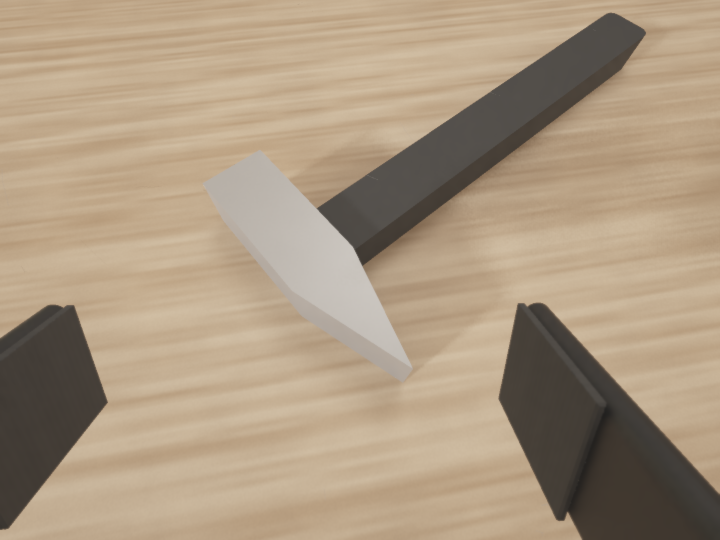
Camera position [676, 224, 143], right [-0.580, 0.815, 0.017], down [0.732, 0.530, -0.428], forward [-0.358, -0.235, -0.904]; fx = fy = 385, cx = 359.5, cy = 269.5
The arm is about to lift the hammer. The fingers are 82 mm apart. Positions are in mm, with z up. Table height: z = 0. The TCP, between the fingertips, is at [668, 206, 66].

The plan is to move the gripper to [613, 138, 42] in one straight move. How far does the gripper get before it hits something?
All the way
